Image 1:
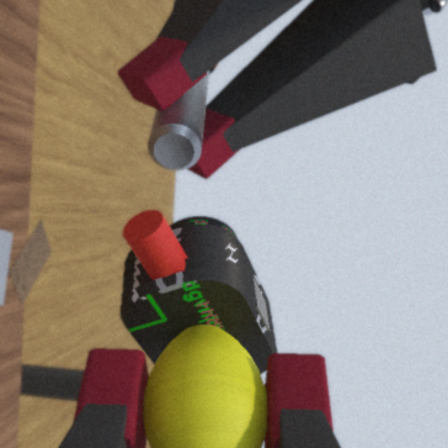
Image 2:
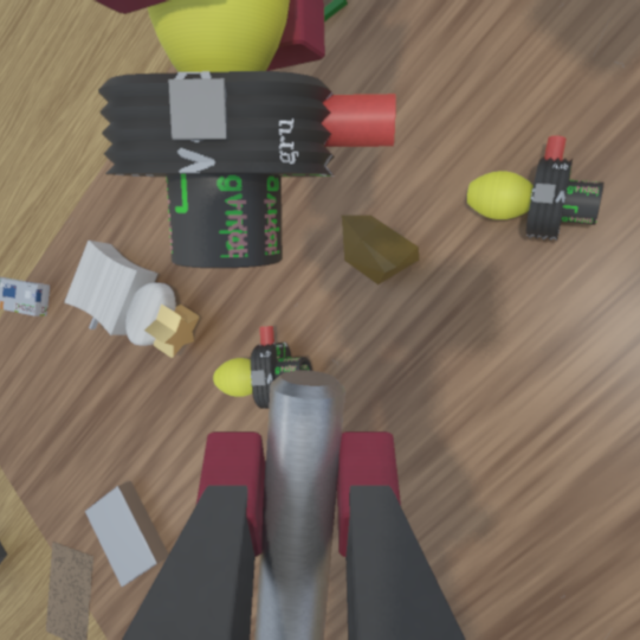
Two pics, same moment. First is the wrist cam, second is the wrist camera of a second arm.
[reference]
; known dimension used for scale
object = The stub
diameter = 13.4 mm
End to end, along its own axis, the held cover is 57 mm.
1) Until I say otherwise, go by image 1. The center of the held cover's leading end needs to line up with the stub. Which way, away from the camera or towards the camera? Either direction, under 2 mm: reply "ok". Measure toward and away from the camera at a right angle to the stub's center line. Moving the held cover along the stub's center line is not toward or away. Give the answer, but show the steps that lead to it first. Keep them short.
Image 1: leading end at (198, 246), stub at (173, 151)
Image 2: leading end at (227, 261), stub at (308, 377)
Let g be the gap along the axis, d the offset away from image 1's camera, and s the offset to the right in image 1
s ≈ 8.7 mm
In image 1 it looks 20.4 mm out along the axis: 0.52 g + 0.85 d - 0.05 s = 20.4
In image 2 it looks 18.8 mm out along the axis: 0.96 g + 0.15 d - 0.23 s = 18.8
Solving: g = 19.7 mm, d = 12.4 mm
Answer: Towards
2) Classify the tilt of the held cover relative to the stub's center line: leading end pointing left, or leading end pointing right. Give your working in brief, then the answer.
Leading end at (198, 246)
30 mm back along its center line: (203, 350)
If it were straight, that would be at (189, 346)
The difference has a component of 14.0 px right
At about 5.18 px/mm, that's 14.0 / 5.18 = 2.7 mm
Its tail end leans asin(2.7 / 30) = 5° that way, so its leading end points left
Answer: Left
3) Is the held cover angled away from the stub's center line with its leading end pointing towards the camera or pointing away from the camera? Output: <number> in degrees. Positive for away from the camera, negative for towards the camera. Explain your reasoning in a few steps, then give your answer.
If it were straight, the held cover would be seen about 40° from end-on
It's seen about 42° from end-on
Its tail end leans 42 - 40 = 2° away from the camera, so its leading end points towards the camera
Answer: -2
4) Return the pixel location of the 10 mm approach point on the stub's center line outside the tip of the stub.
(170, 173)
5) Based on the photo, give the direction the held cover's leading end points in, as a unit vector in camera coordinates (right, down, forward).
[-0.07, -0.65, 0.75]
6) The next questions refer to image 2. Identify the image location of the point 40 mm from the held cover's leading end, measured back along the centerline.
(218, 3)
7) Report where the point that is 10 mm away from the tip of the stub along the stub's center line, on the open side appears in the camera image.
(312, 322)
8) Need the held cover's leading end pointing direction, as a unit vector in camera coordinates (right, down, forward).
[0.00, 0.97, 0.23]
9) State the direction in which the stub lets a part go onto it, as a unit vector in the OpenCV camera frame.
[-0.07, 0.98, 0.17]
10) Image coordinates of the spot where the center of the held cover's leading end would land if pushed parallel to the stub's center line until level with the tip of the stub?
(222, 371)
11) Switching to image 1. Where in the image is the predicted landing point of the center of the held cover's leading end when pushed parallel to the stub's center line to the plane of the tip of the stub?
(202, 197)
